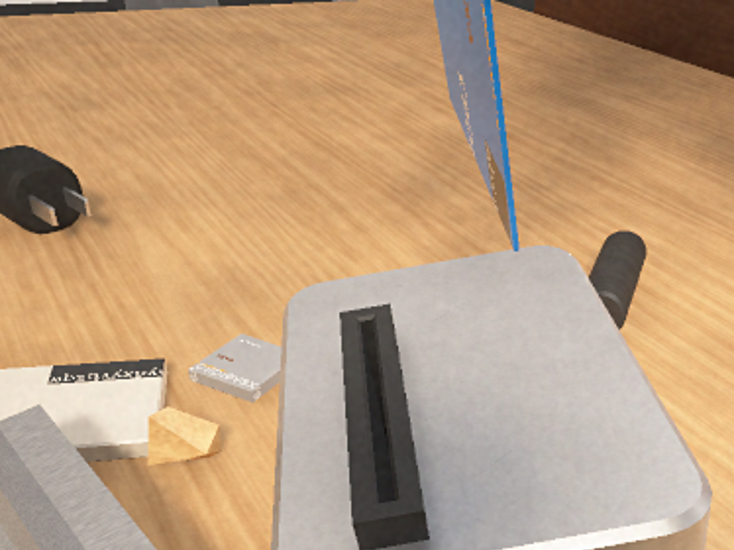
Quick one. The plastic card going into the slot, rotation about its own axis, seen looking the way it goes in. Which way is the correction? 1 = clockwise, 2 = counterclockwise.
1
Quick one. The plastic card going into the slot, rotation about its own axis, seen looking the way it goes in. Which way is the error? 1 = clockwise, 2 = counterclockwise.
2
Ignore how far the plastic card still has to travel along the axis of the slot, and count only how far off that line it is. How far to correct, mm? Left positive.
24.9 mm
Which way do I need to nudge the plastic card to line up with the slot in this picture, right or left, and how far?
Left, 24.9 mm
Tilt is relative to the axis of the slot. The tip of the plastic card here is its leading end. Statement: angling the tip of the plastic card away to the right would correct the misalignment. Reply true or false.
false
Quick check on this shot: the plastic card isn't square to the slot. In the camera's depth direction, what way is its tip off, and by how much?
Away from the camera, 11.0°
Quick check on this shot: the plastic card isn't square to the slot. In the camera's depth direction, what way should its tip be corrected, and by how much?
Toward the camera, 11.0°
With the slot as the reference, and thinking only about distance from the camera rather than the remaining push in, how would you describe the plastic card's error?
Further from the camera than the target
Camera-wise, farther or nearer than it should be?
Farther
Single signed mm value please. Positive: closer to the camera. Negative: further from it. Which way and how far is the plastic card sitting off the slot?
-30.9
